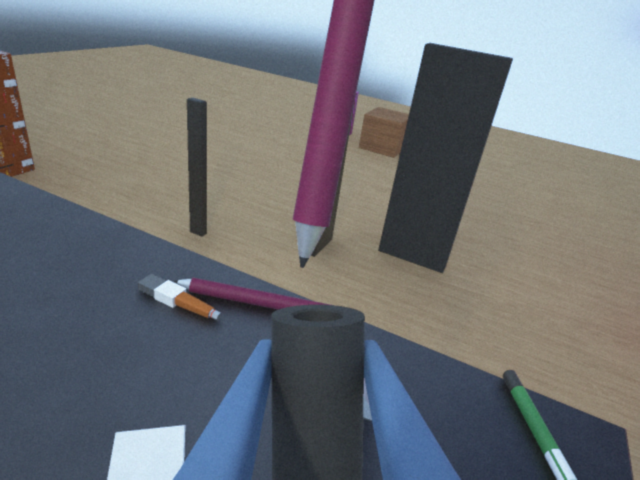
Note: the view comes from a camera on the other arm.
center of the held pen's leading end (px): (302, 267)
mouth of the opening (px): (318, 314)
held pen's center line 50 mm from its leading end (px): (335, 94)
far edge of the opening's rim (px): (317, 308)
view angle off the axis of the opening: 76.2°
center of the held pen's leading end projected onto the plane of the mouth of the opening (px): (301, 313)
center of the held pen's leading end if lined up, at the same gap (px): (318, 268)
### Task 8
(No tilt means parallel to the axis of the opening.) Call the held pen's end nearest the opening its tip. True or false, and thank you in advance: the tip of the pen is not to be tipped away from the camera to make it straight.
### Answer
True
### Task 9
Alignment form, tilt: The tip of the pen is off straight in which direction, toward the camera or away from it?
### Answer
The tip is off straight by 6.2° away from the camera.
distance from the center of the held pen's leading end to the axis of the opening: 5 mm
